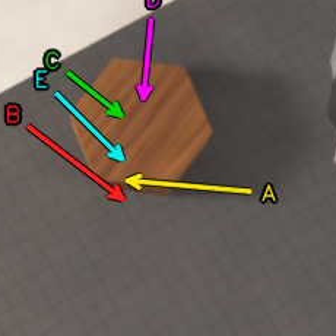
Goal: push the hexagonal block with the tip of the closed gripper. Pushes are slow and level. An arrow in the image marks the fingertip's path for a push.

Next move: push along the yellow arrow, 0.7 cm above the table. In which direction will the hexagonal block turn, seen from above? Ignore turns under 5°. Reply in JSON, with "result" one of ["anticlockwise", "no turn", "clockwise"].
{"result": "clockwise"}
